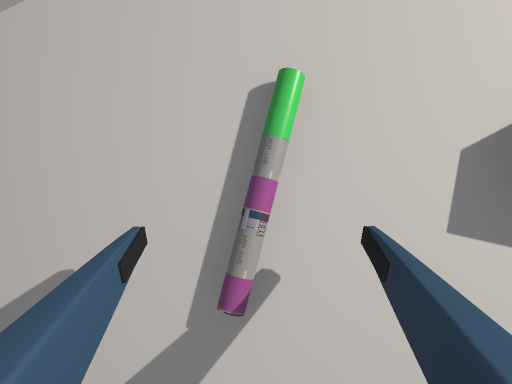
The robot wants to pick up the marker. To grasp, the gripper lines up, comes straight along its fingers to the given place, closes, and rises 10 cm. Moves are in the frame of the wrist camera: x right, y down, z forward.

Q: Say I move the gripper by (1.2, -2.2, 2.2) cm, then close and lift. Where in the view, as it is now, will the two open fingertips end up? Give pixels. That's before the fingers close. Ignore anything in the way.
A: (182, 190) and (370, 190)

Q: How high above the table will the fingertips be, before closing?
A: 1.1 cm

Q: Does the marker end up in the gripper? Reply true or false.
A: true
